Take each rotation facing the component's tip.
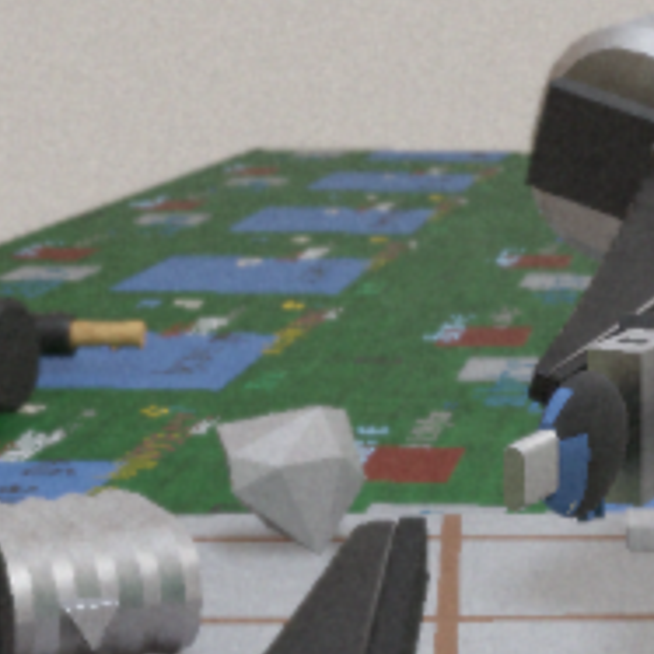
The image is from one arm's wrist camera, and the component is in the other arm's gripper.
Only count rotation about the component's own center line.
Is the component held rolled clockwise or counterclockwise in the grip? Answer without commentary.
Counterclockwise
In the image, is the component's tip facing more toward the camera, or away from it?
Toward
